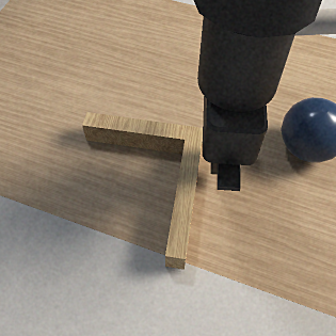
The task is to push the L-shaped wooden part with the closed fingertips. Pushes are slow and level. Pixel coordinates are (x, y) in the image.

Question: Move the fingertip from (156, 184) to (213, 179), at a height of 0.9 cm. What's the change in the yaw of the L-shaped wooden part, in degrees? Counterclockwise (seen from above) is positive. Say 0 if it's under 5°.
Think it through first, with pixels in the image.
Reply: In the image, it goes mostly right.
The center of mass is at (162, 165).
The push's line passes below the center of mass.
Pushing right, below the center of mass, turns it counterclockwise.
Answer: 13
